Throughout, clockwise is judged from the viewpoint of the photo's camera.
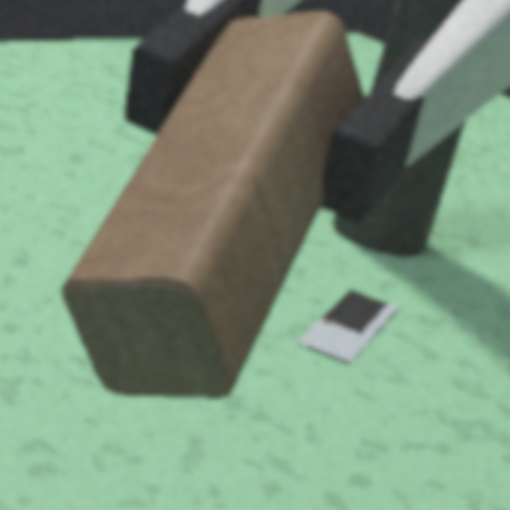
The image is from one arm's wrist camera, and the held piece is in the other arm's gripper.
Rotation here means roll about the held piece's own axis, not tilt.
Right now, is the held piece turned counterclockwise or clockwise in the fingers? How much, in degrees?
Counterclockwise, 24.7 degrees
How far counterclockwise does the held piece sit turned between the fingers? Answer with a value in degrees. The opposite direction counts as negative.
24.7
